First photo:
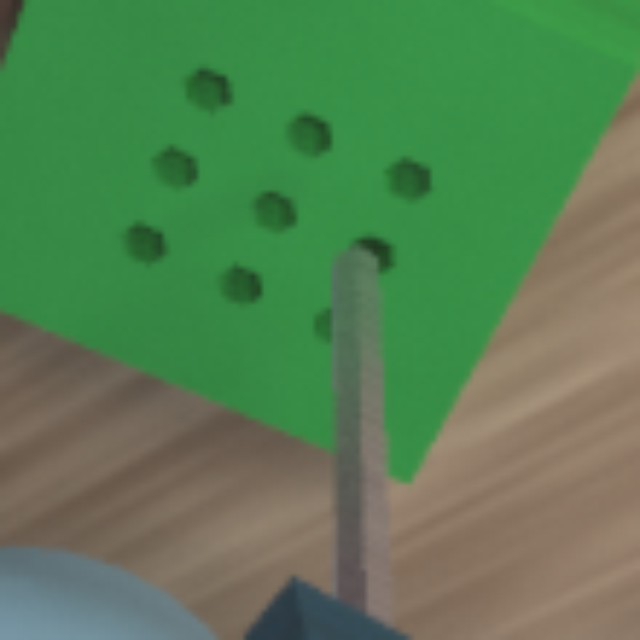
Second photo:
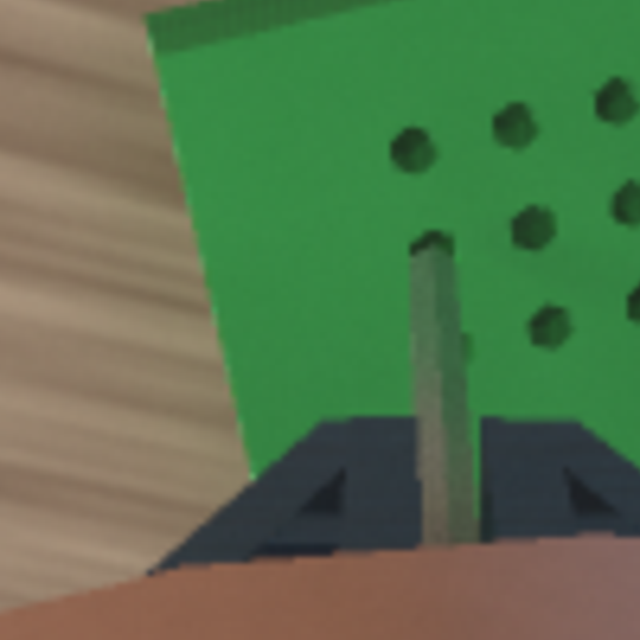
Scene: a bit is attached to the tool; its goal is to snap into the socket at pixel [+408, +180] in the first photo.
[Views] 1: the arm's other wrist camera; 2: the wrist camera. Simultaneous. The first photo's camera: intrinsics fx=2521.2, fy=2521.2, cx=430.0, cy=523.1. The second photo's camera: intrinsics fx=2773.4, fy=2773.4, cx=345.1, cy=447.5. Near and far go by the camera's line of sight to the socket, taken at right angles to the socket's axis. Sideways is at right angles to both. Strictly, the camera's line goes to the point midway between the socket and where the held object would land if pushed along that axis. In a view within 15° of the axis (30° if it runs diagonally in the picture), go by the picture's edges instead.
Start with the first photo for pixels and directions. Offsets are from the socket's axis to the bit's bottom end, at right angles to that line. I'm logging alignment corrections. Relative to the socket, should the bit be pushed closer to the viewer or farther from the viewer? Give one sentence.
It should be pushed farther from the viewer.
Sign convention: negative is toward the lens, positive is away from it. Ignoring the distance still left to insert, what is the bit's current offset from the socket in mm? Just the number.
-2.3
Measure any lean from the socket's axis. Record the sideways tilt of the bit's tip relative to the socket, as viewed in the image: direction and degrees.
Left, 9°
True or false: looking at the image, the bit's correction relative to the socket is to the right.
True
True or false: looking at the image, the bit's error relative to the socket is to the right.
False
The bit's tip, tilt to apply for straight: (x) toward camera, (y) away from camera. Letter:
x
